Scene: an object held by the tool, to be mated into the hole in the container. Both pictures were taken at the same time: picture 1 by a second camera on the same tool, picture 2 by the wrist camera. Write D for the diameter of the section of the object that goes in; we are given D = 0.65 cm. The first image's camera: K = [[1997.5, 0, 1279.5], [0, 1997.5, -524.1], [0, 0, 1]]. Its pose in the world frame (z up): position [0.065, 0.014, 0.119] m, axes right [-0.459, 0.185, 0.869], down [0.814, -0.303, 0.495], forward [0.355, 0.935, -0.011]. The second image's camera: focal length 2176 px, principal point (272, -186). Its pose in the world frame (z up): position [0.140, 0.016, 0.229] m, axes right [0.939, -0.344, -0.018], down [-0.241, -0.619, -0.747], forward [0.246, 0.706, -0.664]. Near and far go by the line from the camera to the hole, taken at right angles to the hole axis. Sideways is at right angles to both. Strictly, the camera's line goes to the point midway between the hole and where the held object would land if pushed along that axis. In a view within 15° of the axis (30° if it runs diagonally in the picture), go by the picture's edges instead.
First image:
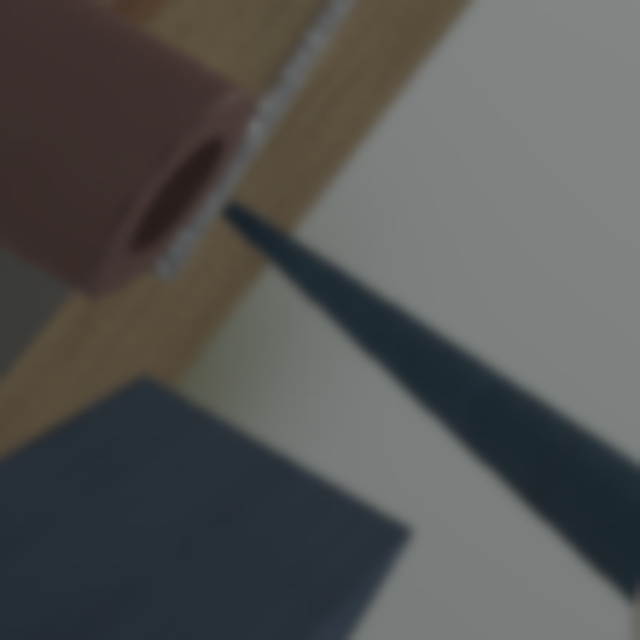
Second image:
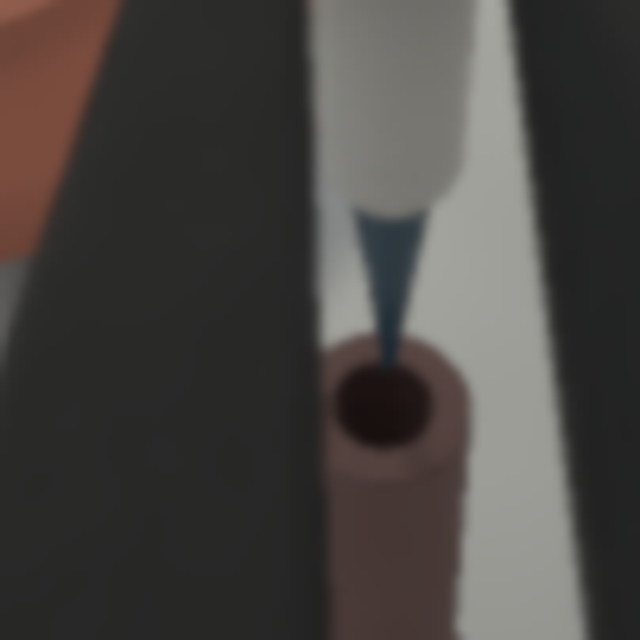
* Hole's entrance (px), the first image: (177, 194)
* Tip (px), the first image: (228, 208)
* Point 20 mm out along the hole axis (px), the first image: (449, 352)
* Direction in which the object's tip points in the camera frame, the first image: [-0.85, -0.46, 0.26]
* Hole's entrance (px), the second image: (383, 404)
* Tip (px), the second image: (388, 359)
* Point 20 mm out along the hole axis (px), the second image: (387, 247)
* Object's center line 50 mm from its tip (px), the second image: (393, 68)
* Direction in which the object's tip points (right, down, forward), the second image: [0.04, 0.55, 0.83]
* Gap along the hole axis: 2.5 mm
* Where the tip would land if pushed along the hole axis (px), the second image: (388, 378)
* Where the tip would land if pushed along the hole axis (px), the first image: (194, 188)
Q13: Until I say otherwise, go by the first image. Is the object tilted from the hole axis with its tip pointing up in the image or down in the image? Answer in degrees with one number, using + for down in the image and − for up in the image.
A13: -6
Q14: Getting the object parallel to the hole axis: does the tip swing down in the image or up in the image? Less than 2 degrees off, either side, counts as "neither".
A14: Down
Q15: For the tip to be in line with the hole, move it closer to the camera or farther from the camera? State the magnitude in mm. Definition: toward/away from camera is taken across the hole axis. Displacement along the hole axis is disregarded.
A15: Closer, 2.3 mm
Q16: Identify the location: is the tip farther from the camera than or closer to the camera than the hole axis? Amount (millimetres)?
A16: Farther, 2.3 mm
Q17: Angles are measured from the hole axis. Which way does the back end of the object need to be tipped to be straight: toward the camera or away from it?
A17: The back end needs to be tipped away from the camera.
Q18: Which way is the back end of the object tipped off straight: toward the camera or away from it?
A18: The back end is tipped toward the camera.
